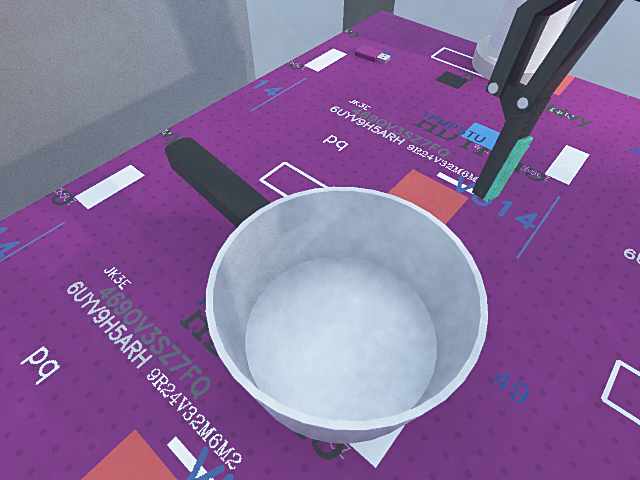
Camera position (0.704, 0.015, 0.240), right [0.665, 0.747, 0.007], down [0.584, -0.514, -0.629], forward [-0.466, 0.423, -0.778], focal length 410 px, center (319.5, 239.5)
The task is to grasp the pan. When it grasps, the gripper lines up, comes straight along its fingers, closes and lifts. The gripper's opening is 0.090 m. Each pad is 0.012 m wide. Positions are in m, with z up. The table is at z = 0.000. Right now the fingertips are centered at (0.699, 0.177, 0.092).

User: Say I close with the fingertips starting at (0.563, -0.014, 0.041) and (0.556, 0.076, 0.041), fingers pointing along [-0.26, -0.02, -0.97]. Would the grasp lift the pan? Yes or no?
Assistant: No
